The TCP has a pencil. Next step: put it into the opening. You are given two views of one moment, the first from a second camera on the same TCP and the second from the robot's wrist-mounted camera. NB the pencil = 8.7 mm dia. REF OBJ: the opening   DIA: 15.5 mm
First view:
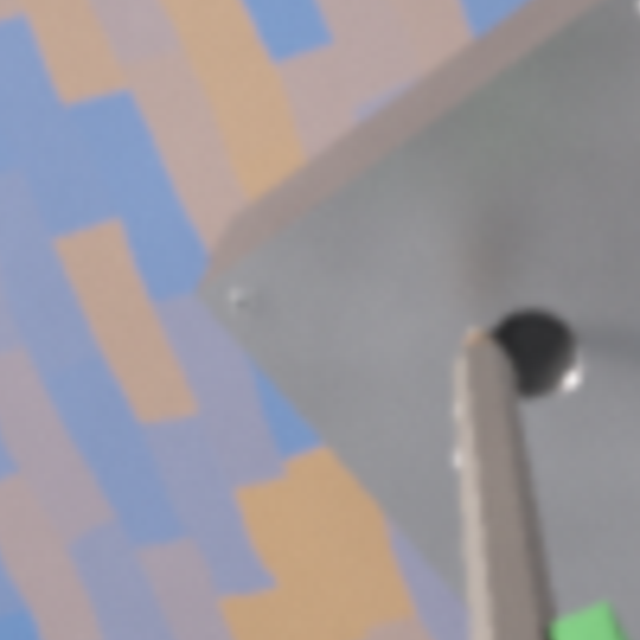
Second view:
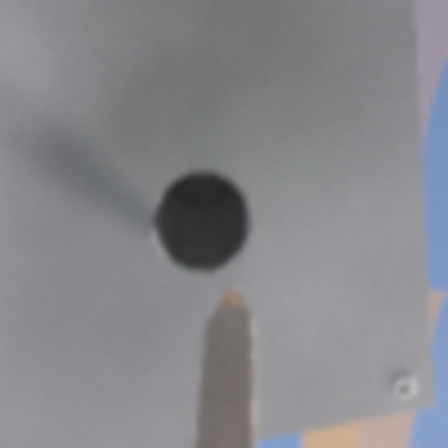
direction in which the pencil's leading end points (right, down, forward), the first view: [-0.05, -0.25, 0.97]
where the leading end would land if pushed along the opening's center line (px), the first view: x=477, y=321

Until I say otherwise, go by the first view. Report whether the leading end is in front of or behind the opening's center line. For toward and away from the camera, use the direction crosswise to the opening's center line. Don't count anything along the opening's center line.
in front

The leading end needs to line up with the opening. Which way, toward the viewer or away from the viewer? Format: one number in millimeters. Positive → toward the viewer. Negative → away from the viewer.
-6.8
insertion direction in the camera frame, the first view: [-0.02, -0.29, 0.96]

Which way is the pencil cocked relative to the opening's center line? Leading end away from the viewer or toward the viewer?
away
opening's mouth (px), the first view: x=530, y=356
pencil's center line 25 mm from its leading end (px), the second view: x=231, y=354
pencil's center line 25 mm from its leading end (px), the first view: x=485, y=389
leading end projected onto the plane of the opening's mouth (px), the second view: x=233, y=281
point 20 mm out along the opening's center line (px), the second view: x=202, y=269
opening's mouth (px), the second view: x=202, y=224
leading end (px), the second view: x=233, y=286

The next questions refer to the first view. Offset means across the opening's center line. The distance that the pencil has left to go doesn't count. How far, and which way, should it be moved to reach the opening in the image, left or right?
8.1 mm right

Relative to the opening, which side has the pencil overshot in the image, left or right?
Left
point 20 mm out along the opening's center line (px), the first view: x=538, y=413
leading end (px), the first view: x=477, y=326

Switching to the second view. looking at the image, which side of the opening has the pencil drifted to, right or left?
right
